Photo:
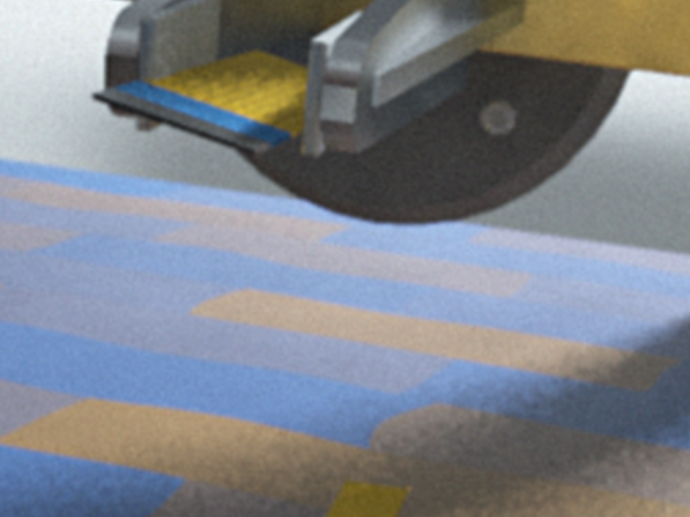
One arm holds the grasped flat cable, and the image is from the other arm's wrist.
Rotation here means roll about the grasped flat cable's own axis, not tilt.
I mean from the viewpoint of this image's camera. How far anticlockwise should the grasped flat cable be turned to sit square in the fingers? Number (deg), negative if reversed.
+10
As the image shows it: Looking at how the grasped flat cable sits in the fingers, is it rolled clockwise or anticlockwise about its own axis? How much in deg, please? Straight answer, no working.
Clockwise, 10°
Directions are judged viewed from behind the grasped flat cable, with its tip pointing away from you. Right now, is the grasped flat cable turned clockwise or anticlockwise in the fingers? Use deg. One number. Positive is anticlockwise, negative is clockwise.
+10
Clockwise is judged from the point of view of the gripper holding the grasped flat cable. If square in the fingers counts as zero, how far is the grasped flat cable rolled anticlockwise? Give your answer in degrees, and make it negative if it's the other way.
+10
